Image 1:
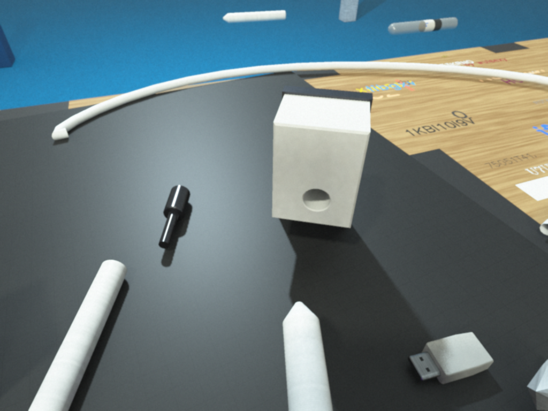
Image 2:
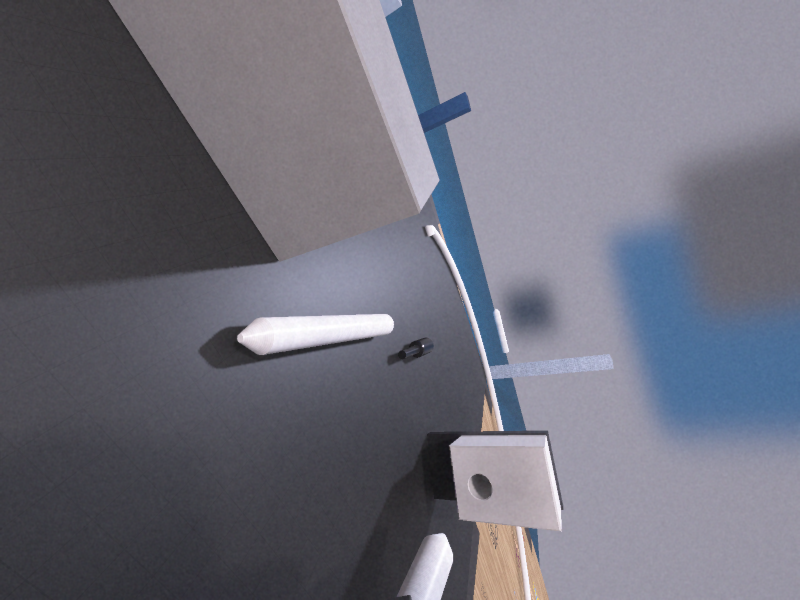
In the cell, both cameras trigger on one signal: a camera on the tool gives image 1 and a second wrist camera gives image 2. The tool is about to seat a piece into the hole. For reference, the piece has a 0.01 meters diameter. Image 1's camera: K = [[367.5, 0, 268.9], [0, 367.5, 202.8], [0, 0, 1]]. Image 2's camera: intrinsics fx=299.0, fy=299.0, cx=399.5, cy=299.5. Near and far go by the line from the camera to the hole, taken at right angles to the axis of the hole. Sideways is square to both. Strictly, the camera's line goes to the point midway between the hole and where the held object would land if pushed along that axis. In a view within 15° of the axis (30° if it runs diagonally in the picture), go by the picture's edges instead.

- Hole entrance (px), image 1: (316, 200)
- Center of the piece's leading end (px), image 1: (298, 304)
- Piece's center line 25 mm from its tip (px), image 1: (309, 396)
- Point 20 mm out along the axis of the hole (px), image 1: (310, 238)
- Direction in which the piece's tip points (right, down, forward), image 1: [-0.03, -0.66, 0.75]
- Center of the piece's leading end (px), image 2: (443, 536)
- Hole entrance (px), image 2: (479, 486)
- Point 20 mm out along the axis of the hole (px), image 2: (468, 505)
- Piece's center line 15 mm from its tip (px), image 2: (426, 578)
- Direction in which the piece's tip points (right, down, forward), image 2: [0.43, -0.05, 0.90]
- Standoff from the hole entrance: 45 mm
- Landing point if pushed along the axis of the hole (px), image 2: (475, 485)
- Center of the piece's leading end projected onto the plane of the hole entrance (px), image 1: (314, 204)
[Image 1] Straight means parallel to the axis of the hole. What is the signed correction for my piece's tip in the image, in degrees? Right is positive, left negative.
13°
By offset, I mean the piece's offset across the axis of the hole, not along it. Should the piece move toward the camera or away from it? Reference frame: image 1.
toward
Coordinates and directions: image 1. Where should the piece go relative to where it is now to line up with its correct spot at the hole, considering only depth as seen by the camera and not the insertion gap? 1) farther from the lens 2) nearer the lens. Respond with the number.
2
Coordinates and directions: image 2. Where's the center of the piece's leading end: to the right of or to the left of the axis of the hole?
Left
